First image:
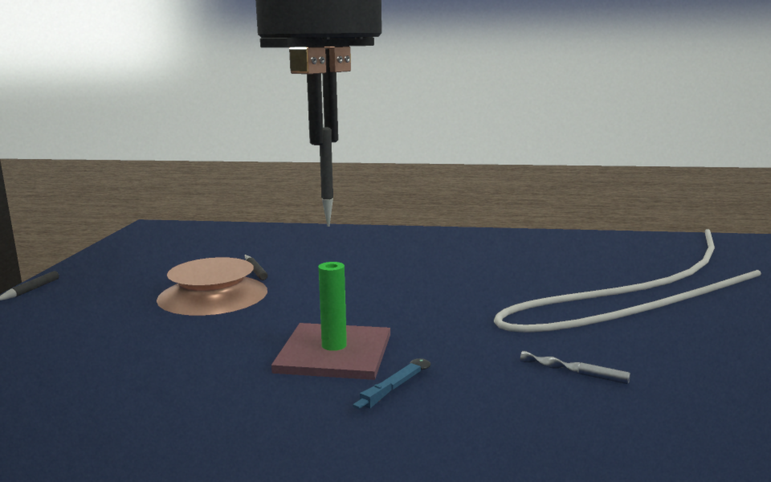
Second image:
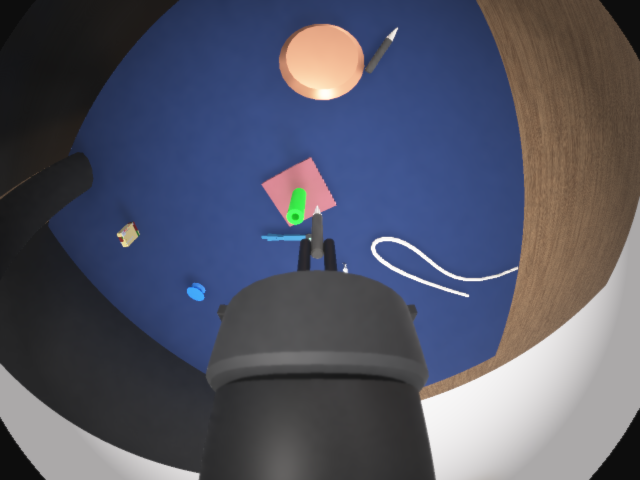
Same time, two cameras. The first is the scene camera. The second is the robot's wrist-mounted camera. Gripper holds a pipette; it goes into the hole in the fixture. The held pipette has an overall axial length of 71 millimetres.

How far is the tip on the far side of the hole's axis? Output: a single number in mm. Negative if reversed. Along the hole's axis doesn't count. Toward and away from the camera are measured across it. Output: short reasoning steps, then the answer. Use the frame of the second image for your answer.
The second image: tip at x=317, y=206, hole at x=295, y=216
The first image: tip at x=328, y=226, hole at x=331, y=265
Let g be the gap along the axis, d the offset away from the second image's camera, and s the offset to the right in the second image
s ≈ 20.4 mm
In the second image it looks -12.9 mm out along the axis: 0.48 g + 0.87 d - 0.08 s = -12.9
In the first image it looks 28.9 mm out along the axis: 0.95 g - 0.24 d + 0.22 s = 28.9
Solving: g = 19.7 mm, d = -23.8 mm
So: -23.8
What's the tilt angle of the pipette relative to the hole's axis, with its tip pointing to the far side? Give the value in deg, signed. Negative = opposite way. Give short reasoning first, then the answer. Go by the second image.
If it were straight, the pipette would be seen about 26° from end-on
It's seen about 26° from end-on
Its tail end leans 26 - 26 = 0°
So: 0
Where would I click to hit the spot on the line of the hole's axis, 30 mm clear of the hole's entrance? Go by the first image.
x=329, y=224
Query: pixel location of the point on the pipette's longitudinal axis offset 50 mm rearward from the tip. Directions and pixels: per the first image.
x=326, y=158
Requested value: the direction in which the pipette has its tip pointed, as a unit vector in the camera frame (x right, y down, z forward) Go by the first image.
[0.01, 0.96, 0.29]
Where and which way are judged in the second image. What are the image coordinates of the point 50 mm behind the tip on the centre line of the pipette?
x=317, y=236
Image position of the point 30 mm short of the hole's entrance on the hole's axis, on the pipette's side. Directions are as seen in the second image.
x=292, y=232
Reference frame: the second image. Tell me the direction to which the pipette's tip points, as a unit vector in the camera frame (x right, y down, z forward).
[0.00, -0.54, 0.84]
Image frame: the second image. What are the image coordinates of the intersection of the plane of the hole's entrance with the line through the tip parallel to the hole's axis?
x=317, y=197
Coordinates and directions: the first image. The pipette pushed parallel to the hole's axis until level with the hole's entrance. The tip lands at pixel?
x=329, y=252
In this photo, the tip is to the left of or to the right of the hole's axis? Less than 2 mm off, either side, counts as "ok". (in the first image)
ok
